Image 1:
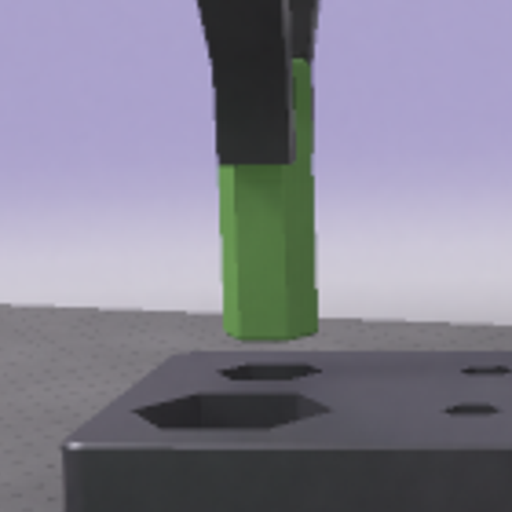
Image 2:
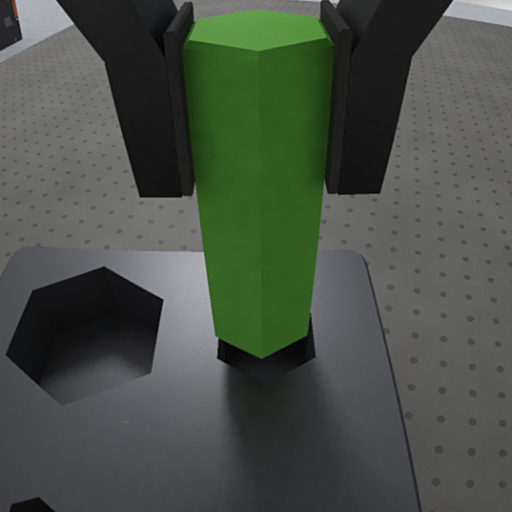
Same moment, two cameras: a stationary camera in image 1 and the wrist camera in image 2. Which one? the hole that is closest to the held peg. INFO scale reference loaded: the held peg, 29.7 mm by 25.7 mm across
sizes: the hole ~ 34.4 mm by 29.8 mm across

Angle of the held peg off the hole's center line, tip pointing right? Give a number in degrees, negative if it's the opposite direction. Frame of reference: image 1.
0.1
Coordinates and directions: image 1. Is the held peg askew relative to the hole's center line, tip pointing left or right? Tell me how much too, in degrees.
right, 0.1 deg
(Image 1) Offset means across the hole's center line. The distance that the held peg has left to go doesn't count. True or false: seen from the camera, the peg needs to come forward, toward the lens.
False
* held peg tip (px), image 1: [271, 335]
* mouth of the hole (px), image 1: [269, 371]
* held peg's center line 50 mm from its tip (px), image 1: [265, 174]
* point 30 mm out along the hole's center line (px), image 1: [265, 276]
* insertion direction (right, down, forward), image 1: [0.03, 0.99, 0.13]
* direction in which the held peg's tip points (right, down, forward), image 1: [0.03, 0.99, 0.13]
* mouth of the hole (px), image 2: [265, 335]
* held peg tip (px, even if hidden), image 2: [261, 317]
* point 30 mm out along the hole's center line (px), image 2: [266, 273]
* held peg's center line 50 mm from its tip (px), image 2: [259, 180]
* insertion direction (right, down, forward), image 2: [0.02, 0.85, 0.52]
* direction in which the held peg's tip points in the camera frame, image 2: [0.02, 0.85, 0.52]
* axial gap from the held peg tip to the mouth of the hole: 0.0117 m
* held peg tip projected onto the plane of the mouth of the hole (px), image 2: [261, 339]
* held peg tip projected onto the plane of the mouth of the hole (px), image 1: [272, 372]
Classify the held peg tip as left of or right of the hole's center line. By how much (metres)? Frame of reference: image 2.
left, 0.0015 m
